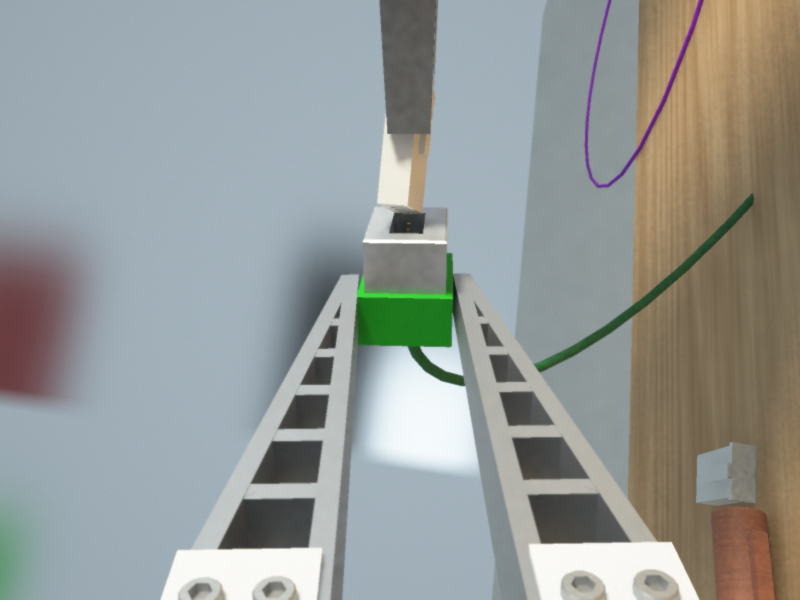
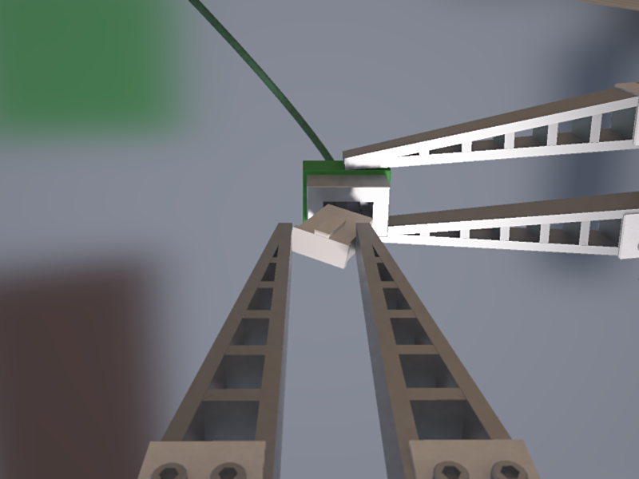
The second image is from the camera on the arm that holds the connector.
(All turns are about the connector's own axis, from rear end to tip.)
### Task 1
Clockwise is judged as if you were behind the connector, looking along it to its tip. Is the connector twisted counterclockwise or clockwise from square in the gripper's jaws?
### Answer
Clockwise
